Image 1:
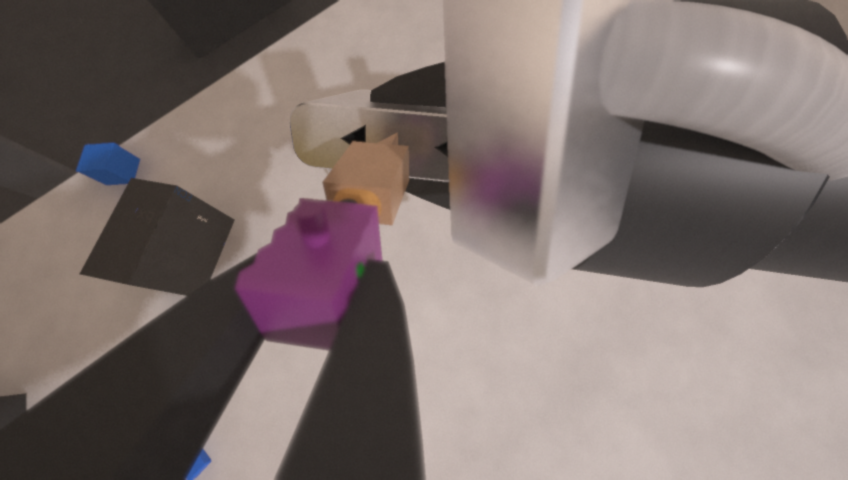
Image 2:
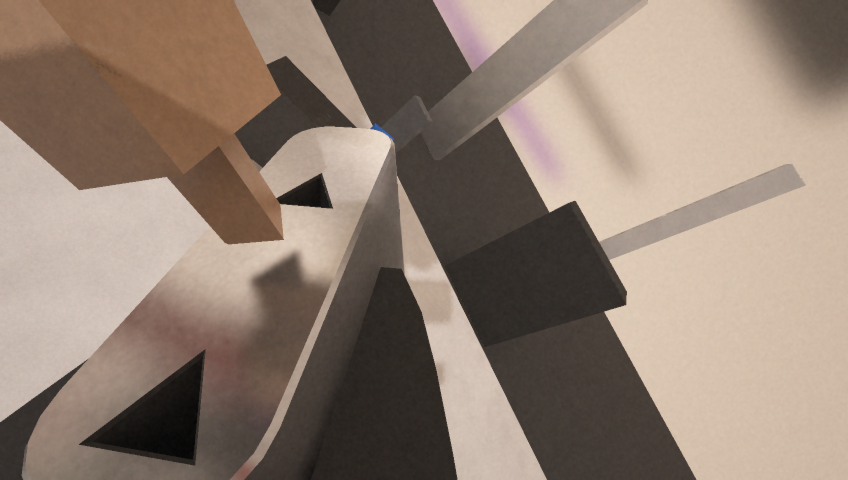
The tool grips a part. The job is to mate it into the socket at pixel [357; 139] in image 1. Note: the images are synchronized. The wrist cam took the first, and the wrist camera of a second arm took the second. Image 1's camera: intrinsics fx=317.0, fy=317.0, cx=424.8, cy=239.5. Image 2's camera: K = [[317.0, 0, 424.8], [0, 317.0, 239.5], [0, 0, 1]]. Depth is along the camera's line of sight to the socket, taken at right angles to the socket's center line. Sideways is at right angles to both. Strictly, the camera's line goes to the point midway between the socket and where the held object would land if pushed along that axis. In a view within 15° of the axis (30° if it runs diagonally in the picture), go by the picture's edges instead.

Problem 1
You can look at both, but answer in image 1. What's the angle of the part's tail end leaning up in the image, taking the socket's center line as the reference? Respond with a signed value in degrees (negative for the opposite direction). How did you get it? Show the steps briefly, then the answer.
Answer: Tip at (391, 143)
50 mm back along its center line: (330, 256)
If it were straight, that would be at (327, 207)
The difference has a component of 52.6 px down in the image
At about 5.02 px/mm, that's 52.6 / 5.02 = 10.5 mm
Its tail end leans asin(10.5 / 50) = 12° that way, so its tip points up in the image
Final answer: -12

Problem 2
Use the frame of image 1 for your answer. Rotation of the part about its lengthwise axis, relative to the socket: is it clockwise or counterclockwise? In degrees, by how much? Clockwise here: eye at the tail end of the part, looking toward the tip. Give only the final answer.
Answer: 1° counterclockwise

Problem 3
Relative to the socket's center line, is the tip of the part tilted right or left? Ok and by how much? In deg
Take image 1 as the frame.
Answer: 2° right
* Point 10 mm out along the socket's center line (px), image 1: (346, 147)
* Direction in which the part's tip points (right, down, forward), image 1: [0.15, -0.65, 0.74]
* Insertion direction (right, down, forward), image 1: [0.12, -0.48, 0.87]
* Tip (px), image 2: (264, 229)
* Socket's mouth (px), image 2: (307, 193)
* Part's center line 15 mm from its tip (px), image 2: (166, 97)
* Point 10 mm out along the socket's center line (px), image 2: (286, 130)
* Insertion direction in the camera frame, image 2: [0.01, 0.71, 0.71]
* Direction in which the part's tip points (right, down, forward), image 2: [0.21, 0.72, 0.66]
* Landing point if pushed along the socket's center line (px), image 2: (275, 252)
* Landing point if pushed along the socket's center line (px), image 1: (393, 140)
